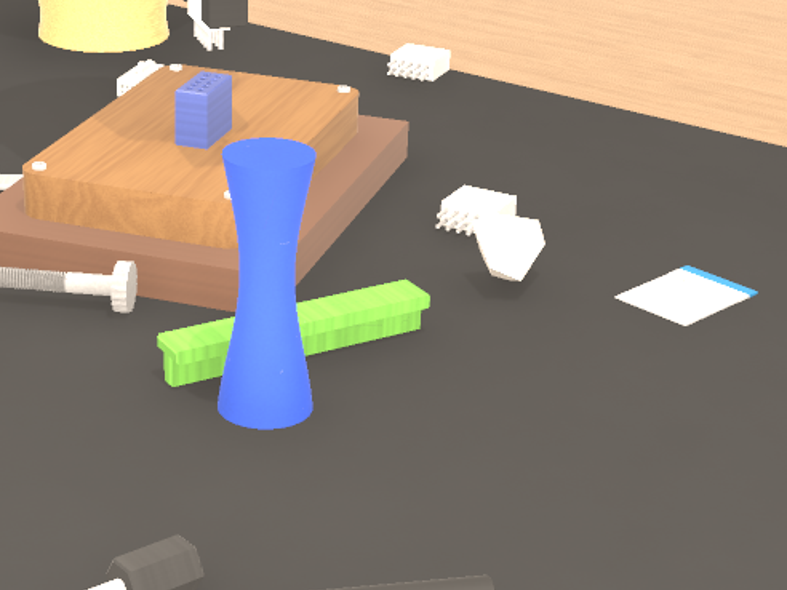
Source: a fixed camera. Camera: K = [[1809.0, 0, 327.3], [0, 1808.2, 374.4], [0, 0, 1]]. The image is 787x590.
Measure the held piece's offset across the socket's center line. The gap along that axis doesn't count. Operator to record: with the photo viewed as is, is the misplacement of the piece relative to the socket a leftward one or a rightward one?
Rightward
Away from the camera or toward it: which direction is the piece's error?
Toward the camera.
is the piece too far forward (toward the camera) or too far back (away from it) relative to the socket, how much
too far forward, 4 mm
